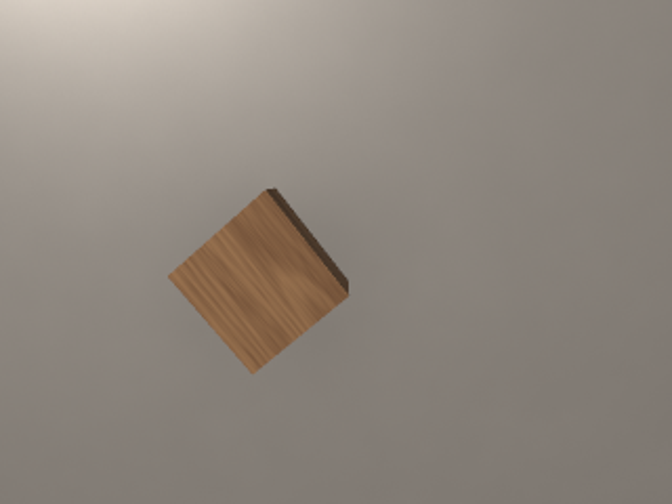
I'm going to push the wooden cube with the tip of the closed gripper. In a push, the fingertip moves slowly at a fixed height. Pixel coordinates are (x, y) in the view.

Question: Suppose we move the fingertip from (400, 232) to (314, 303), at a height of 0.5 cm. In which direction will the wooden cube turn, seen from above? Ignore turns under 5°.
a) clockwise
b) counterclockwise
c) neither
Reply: a
